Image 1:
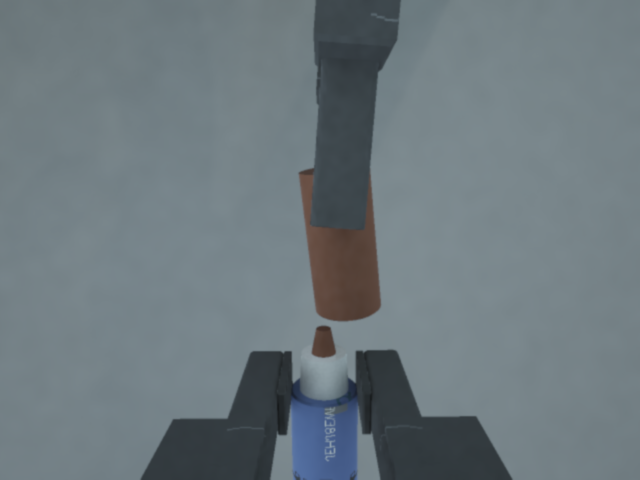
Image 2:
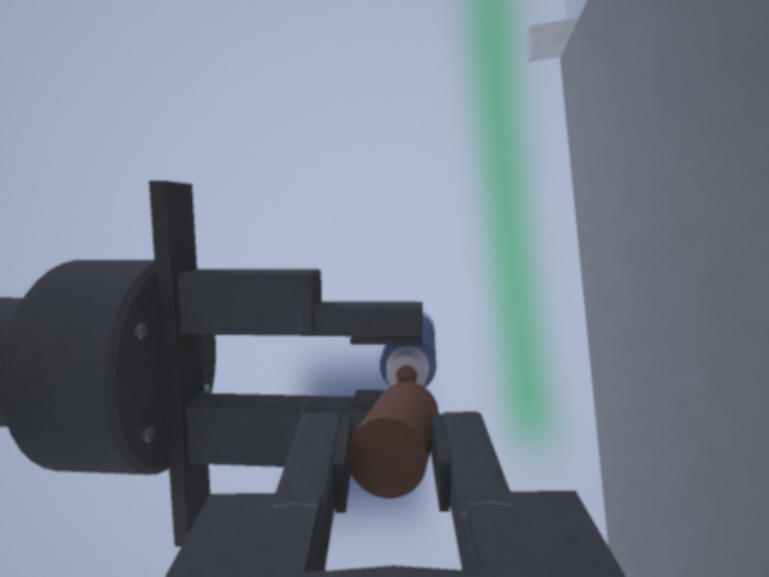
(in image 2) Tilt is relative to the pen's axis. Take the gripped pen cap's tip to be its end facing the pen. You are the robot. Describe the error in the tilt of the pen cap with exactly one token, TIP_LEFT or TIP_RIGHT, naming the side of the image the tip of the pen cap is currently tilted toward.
TIP_RIGHT

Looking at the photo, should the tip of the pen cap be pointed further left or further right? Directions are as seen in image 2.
It should be pointed further left.

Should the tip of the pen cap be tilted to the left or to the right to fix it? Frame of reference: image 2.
The tip should be tilted to the left.

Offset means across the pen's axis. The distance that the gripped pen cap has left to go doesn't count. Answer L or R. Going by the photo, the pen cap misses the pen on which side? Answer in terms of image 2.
R

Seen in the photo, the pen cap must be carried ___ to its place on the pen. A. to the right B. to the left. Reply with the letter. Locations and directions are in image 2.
B

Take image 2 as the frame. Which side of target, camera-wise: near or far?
Far.

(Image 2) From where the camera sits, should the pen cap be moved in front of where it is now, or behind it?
in front

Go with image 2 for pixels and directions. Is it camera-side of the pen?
No.

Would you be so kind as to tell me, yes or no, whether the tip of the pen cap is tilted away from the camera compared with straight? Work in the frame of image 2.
Yes

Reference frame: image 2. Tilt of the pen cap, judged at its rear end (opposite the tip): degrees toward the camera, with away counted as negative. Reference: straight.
5°

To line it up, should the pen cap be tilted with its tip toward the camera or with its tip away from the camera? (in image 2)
Tilt it 5° with its tip toward the camera.
